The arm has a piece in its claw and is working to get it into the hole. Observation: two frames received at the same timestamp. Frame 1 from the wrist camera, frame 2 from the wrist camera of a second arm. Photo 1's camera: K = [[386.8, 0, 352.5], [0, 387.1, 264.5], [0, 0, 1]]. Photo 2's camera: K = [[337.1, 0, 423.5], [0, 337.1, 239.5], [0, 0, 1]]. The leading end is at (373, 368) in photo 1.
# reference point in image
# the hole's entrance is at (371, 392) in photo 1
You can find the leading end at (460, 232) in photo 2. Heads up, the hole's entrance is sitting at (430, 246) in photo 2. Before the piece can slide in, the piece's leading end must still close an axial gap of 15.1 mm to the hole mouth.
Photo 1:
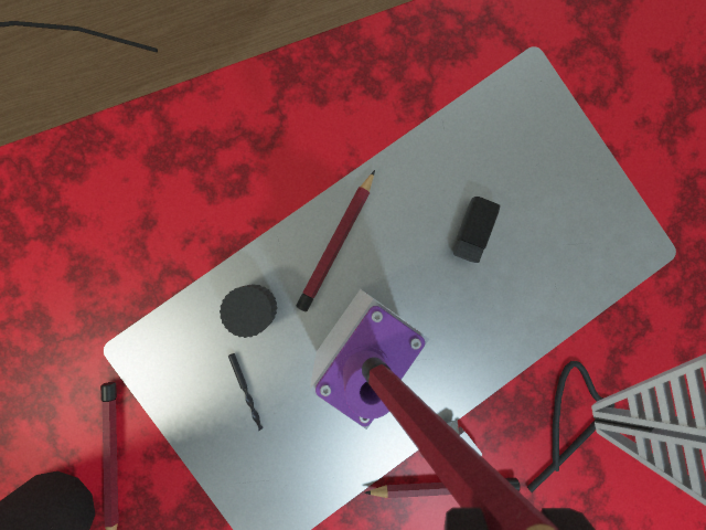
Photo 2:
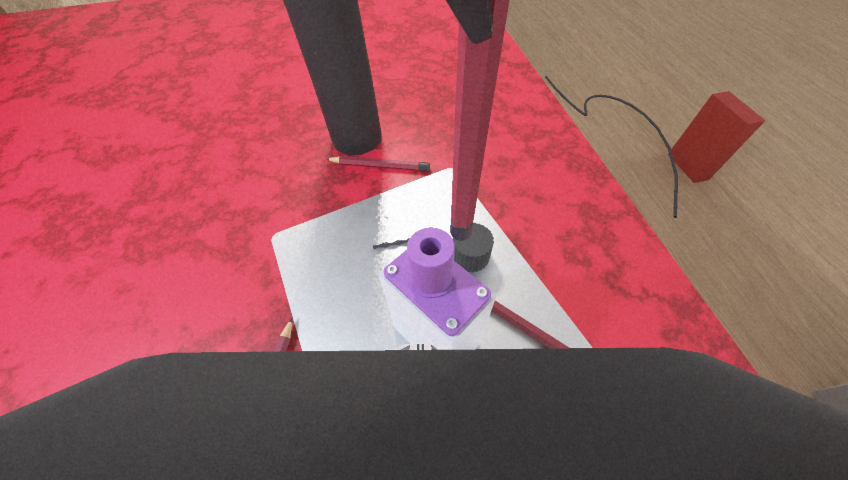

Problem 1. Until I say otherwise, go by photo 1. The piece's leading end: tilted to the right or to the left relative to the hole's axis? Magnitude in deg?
Left, 6.9 deg

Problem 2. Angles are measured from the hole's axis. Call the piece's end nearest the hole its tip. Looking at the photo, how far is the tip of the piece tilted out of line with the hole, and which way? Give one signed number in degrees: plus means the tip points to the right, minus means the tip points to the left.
-6.9°

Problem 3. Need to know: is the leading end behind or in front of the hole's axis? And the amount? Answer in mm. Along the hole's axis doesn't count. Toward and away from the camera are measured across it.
In front, 15 mm

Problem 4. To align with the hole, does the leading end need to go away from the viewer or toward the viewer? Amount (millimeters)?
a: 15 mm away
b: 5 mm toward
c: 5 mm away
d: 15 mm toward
a
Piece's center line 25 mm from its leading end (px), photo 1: (388, 385)
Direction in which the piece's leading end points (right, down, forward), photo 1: [-0.18, 0.00, 0.98]
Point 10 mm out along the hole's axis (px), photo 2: (430, 235)
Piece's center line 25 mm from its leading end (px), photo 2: (463, 205)
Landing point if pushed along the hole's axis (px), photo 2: (459, 247)
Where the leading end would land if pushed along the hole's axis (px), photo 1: (369, 360)

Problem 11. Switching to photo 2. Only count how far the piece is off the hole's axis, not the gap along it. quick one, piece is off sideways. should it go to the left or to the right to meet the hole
to the left

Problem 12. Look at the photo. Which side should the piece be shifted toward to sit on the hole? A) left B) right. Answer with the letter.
A
